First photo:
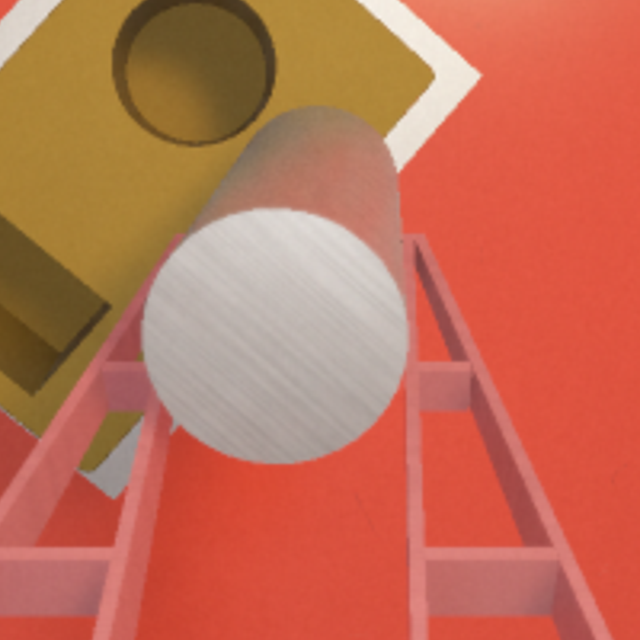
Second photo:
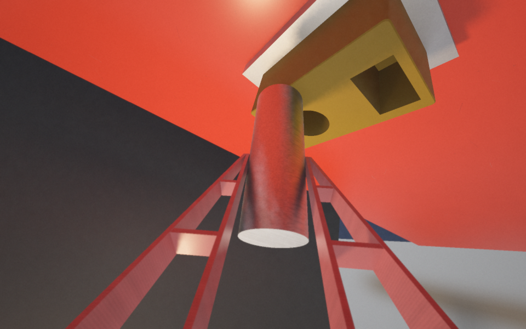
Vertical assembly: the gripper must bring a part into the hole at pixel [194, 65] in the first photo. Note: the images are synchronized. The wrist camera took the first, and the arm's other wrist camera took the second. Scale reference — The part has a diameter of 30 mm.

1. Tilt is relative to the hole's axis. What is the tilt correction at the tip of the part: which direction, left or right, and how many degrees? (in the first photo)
Left, 8°
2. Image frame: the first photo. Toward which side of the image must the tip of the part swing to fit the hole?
Left
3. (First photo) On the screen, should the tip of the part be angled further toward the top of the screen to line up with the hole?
No
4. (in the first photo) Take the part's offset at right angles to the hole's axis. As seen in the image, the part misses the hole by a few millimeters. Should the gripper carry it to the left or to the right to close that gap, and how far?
To the left, 22 mm
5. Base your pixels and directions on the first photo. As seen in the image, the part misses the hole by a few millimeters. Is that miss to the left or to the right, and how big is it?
To the right, 22 mm
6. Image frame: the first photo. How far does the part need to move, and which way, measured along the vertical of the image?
22 mm toward the top
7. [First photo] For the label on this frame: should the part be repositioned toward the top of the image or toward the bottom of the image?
Top
